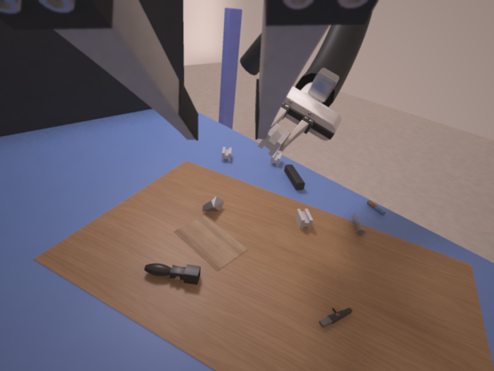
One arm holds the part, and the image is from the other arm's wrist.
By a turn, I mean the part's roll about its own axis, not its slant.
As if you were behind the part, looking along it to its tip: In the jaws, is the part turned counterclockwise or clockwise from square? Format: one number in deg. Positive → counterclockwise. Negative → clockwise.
7
